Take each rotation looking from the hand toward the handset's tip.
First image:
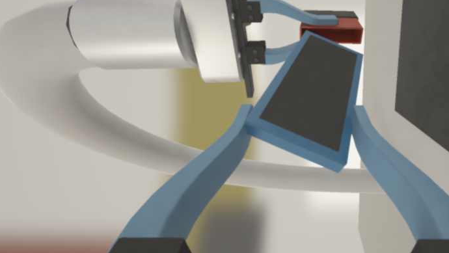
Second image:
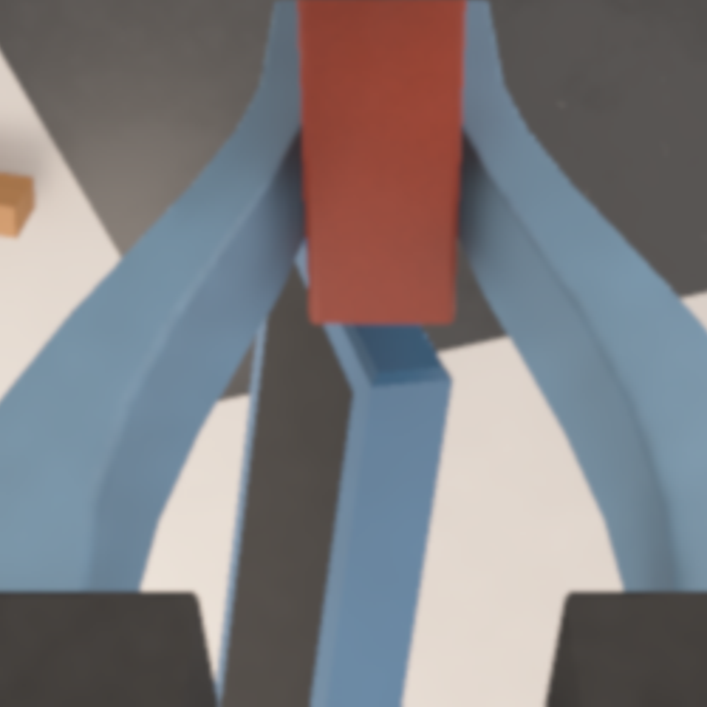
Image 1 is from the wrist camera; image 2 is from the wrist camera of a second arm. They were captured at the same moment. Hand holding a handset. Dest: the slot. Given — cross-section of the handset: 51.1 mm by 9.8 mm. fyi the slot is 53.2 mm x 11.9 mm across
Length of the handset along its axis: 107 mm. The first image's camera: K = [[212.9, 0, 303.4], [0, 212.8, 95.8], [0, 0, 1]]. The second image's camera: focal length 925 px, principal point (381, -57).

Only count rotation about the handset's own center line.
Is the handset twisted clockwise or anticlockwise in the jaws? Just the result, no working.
clockwise

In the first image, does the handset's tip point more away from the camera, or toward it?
away

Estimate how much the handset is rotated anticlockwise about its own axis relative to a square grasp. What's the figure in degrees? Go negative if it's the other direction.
-16

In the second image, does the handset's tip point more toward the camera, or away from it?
toward
